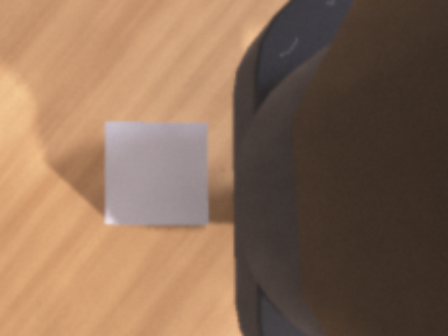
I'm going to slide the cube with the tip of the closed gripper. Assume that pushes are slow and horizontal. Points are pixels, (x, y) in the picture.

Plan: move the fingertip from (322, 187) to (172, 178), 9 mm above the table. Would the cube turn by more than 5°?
No.
